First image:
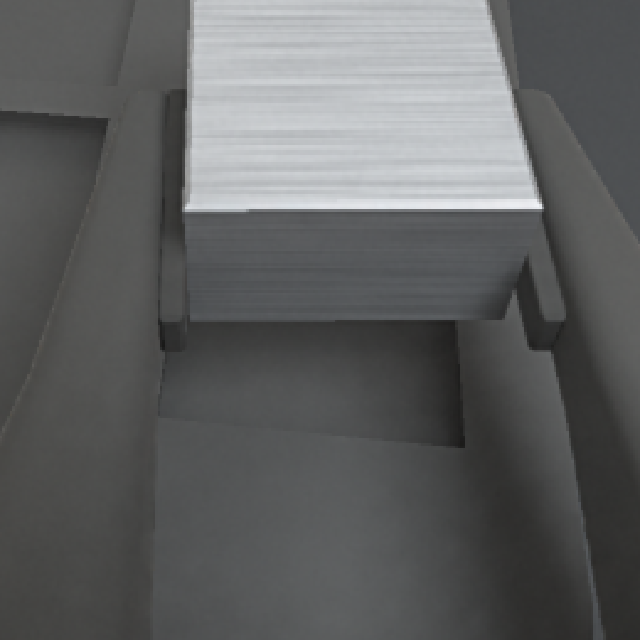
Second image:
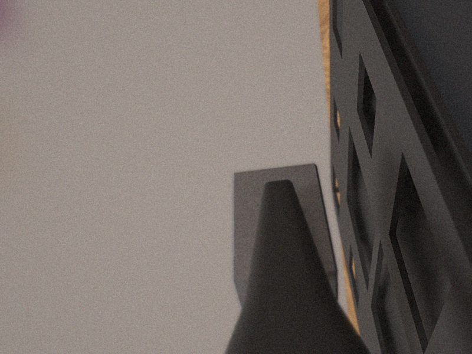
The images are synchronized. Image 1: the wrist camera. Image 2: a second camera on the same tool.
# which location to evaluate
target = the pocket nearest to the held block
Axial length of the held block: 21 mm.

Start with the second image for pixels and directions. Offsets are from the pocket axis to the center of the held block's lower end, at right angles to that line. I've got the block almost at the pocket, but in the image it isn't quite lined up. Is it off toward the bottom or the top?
top
